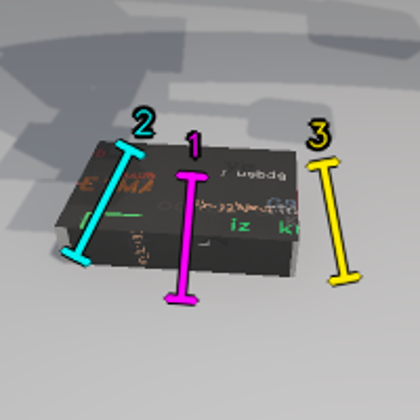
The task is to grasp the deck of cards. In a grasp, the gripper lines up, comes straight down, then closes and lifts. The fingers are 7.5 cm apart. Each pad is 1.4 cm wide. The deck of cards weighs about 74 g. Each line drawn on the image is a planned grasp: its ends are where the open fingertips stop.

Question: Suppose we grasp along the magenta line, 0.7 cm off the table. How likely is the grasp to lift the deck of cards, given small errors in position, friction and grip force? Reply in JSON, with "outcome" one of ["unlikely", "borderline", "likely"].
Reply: {"outcome": "unlikely"}
